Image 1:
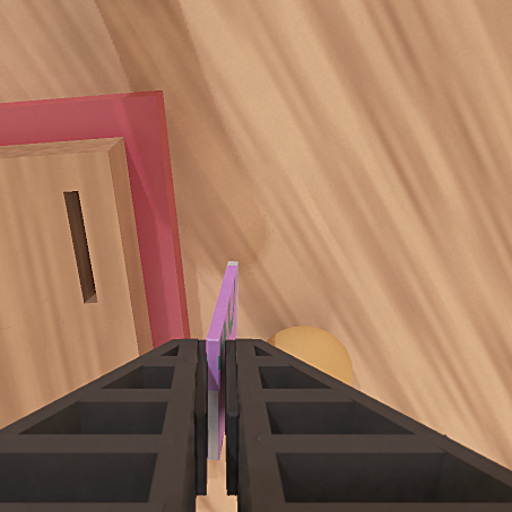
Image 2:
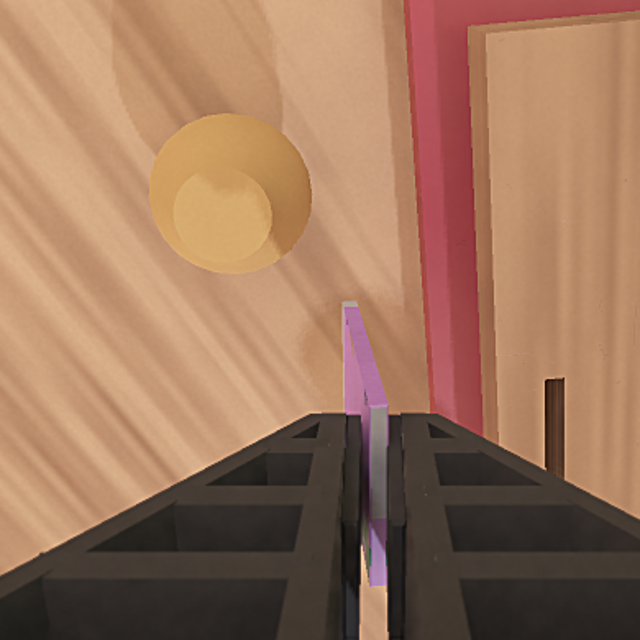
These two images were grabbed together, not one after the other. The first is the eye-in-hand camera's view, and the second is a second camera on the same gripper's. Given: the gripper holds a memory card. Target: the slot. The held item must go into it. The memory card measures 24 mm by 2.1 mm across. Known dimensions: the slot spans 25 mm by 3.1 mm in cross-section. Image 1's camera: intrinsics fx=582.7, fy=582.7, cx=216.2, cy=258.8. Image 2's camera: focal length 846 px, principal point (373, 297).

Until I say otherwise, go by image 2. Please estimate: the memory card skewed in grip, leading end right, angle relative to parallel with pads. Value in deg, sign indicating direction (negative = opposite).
-7
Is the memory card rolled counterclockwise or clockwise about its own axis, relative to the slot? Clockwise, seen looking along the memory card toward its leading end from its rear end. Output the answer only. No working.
Clockwise
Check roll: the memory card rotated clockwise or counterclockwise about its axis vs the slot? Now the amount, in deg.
Clockwise, 5°
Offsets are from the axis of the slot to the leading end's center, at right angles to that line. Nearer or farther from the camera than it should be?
nearer
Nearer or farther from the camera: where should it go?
farther
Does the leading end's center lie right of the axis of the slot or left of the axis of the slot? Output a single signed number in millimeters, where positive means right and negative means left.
-27
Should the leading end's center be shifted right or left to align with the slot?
Right
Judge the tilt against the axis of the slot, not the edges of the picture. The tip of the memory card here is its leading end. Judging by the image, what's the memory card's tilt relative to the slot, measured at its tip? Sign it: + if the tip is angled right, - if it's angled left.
-4°
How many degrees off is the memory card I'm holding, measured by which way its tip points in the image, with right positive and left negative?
-4°
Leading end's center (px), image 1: (232, 312)
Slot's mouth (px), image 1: (81, 249)
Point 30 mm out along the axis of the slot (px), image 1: (31, 316)
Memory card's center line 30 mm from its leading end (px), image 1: (214, 395)
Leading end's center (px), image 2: (350, 376)
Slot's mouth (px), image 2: (554, 450)
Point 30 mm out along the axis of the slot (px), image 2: (616, 579)
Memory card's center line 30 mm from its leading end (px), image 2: (376, 490)
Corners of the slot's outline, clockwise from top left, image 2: (544, 379), (564, 377), (564, 515), (545, 517)
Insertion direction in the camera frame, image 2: [-0.05, -0.36, 0.93]
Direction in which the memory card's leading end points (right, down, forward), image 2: [-0.13, -0.35, 0.93]
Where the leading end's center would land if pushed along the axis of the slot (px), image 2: (349, 375)
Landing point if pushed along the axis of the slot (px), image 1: (233, 311)
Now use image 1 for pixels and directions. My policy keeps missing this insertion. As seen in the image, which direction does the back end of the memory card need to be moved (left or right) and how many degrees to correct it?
Right, 4 degrees
